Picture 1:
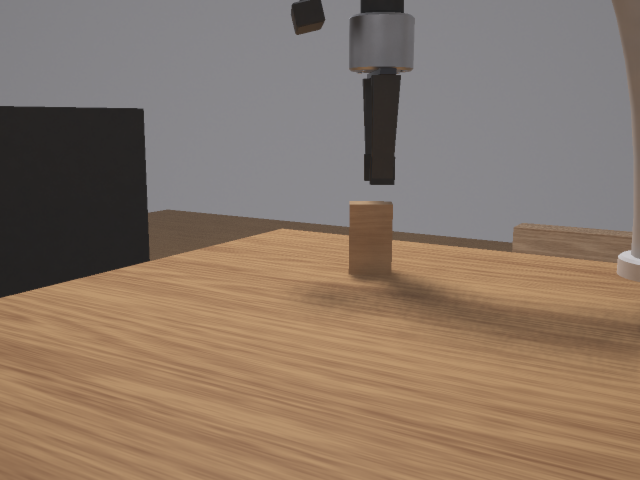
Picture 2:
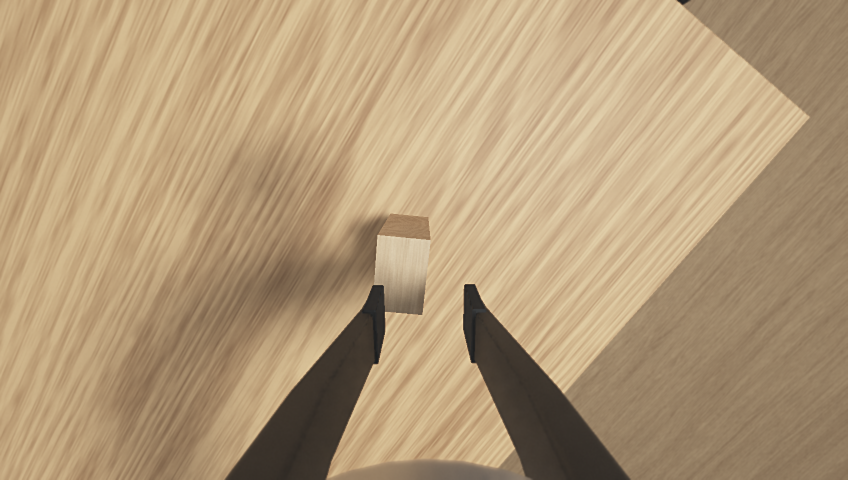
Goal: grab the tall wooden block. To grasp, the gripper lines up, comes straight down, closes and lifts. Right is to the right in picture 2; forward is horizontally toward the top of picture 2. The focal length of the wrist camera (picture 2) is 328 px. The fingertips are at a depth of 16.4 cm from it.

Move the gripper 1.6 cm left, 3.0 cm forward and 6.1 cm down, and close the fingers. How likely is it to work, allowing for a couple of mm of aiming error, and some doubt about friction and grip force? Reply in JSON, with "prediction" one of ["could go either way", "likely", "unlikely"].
{"prediction": "could go either way"}

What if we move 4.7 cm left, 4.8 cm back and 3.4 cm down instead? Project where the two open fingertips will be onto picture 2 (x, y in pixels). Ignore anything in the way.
(318, 354) and (380, 353)

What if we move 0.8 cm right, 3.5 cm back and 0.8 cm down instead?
(402, 360) and (473, 359)
